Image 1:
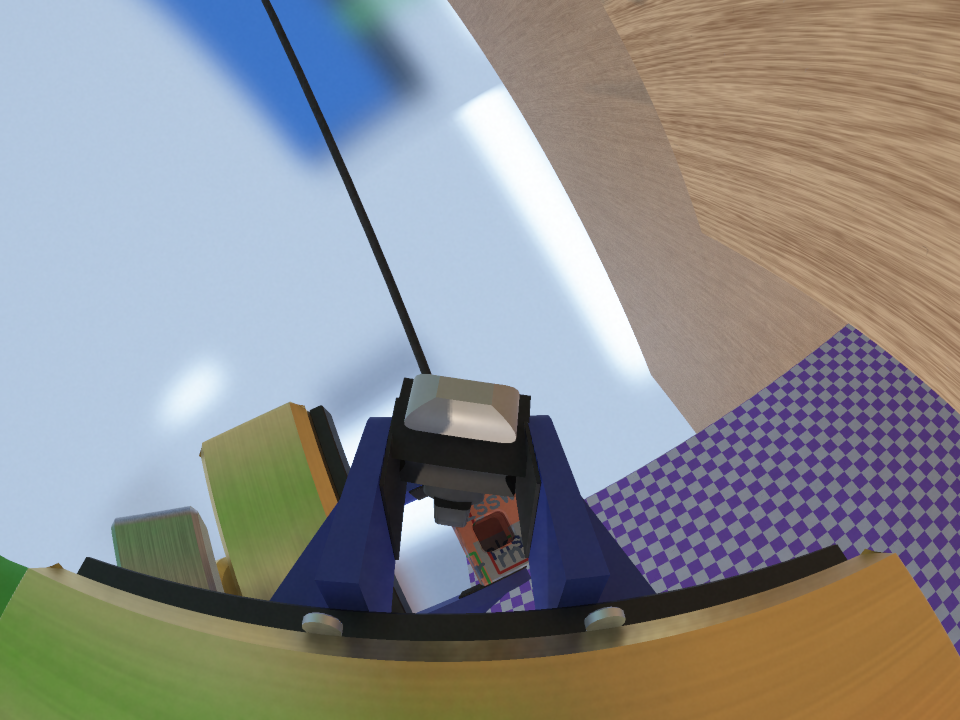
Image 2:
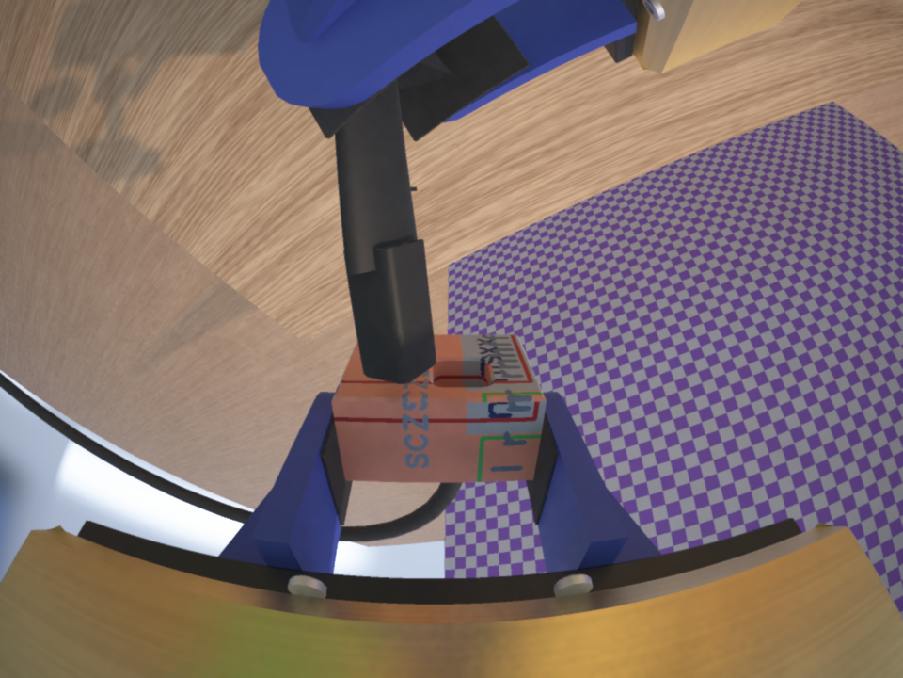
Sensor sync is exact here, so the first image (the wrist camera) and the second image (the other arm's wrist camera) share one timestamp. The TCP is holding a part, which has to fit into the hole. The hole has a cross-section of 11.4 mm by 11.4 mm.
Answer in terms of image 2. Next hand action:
Tilt the part's rear end 6° right and 4° toward the camera, pivoting on its tip. Roll it 33° counterclockwise, as seen from its rear end. Shift the part 11.2 mm right and 9.4 mm away from the camera. Then guide it straight in.
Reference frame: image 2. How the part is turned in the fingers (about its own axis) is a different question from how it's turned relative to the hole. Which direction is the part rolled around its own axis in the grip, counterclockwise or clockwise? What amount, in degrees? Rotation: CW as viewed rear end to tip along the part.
clockwise, 9°
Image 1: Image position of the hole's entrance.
[493, 531]
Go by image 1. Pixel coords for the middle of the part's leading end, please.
[451, 511]
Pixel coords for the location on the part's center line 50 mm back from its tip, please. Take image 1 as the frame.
[458, 449]
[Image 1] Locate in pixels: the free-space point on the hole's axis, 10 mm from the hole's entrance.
[497, 528]
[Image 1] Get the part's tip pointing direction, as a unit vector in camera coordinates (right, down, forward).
[-0.09, 0.57, 0.82]
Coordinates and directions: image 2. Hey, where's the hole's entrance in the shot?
[461, 371]
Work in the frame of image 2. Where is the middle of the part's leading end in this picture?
[400, 369]
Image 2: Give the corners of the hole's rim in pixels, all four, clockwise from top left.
[433, 358], [487, 358], [493, 385], [432, 385]
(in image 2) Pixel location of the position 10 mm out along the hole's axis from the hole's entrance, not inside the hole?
[462, 324]
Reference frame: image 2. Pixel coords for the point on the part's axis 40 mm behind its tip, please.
[370, 126]
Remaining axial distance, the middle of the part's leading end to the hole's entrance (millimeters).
5.6 mm
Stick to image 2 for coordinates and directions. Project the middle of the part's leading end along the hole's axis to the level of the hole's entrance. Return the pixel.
[401, 396]
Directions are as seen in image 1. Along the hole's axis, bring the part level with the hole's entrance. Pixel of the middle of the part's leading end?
[451, 513]
